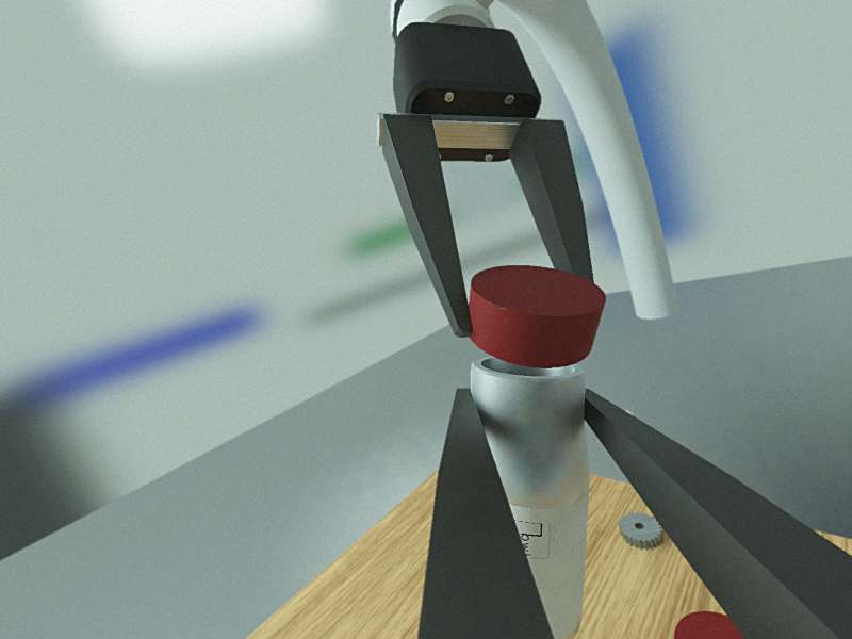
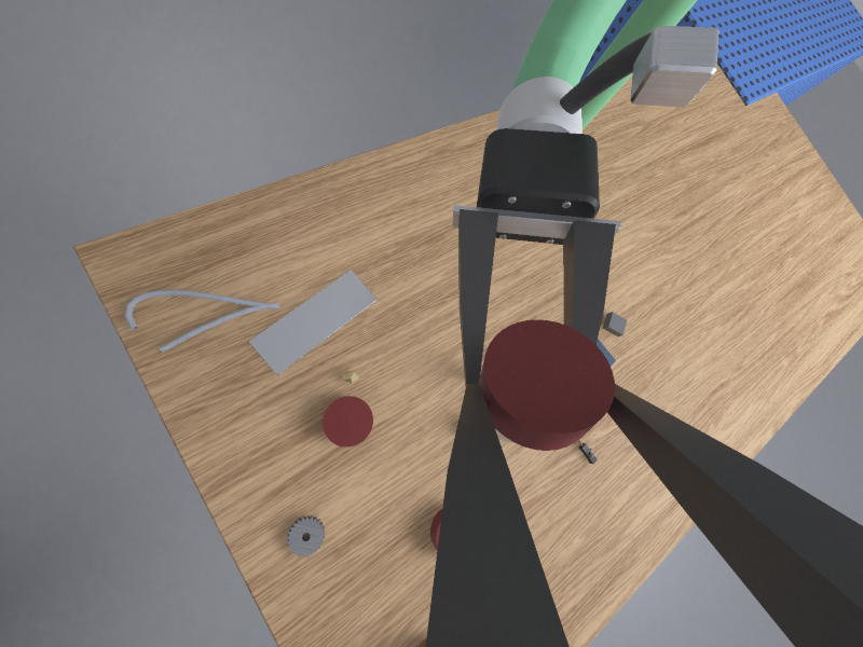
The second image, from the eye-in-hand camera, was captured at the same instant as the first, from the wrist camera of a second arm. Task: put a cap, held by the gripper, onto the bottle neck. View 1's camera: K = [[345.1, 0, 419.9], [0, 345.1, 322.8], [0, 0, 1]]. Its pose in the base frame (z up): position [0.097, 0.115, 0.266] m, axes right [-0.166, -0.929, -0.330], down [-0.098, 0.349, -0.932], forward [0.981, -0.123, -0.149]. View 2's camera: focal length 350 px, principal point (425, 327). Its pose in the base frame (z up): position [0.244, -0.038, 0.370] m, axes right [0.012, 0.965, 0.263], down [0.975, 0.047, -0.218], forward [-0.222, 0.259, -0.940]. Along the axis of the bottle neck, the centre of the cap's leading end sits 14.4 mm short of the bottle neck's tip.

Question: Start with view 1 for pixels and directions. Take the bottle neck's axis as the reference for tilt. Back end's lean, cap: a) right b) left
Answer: a
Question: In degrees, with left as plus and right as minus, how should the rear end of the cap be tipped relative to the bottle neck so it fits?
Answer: +7°
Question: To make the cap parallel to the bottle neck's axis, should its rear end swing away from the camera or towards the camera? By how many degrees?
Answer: away, 22°
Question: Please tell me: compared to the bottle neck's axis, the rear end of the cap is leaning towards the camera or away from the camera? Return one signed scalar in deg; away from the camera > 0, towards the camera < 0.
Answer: -22
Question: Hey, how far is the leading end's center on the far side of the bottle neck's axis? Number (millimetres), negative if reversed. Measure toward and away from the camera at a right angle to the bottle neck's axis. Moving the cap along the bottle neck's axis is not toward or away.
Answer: 0
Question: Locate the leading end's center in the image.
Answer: (526, 333)
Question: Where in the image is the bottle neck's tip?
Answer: (526, 365)
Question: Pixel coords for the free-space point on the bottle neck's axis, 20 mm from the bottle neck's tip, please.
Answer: (527, 320)
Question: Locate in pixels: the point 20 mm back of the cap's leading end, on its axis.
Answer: (534, 291)
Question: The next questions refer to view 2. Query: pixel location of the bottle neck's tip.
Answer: (528, 394)
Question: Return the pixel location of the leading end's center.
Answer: (535, 393)
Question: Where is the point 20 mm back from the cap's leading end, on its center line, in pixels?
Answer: (546, 372)
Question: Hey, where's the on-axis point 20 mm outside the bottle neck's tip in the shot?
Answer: (537, 393)
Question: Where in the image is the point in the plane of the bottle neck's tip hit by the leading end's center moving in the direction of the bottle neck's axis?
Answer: (528, 394)
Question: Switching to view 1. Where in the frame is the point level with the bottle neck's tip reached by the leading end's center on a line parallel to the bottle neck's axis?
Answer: (525, 365)
